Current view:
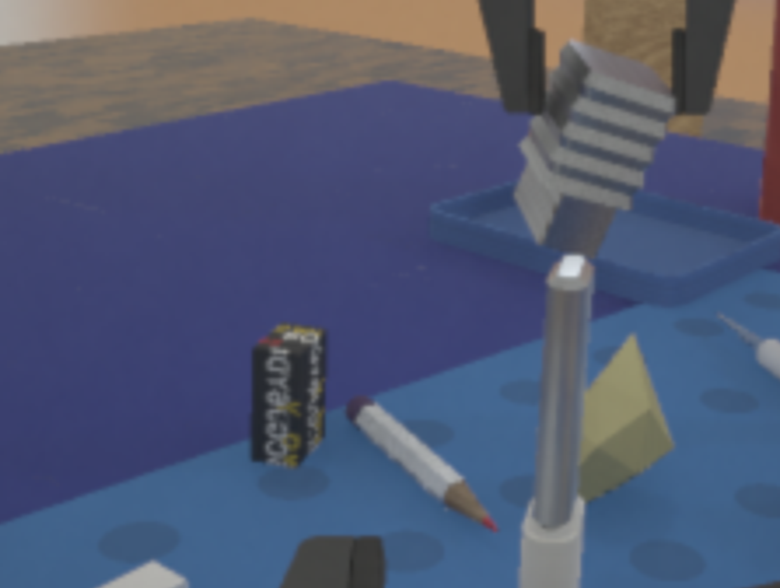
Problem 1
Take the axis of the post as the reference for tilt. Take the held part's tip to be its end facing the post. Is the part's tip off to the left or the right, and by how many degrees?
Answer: The left, 18.8°

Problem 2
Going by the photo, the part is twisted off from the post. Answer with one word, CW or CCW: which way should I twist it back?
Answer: CW

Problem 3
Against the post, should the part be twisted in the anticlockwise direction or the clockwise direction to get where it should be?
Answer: clockwise

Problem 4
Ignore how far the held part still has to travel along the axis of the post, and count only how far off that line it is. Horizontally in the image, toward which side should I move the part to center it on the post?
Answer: The right.

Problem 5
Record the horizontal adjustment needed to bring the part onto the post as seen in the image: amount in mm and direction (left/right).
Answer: 4.1 mm right

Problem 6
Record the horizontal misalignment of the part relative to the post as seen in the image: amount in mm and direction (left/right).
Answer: 4.1 mm left

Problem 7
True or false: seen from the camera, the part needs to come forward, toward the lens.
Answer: True

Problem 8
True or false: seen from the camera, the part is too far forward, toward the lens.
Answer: False

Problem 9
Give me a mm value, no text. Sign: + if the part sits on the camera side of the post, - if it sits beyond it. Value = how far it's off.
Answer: -3.4

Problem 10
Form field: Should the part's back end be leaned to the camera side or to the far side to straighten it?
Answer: The back end should be leaned 4.5° to the far side.

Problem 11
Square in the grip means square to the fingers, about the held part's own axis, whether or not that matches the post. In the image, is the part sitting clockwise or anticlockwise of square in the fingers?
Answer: anticlockwise

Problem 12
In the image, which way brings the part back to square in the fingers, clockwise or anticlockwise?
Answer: clockwise

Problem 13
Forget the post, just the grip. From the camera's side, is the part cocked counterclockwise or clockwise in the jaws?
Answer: counterclockwise
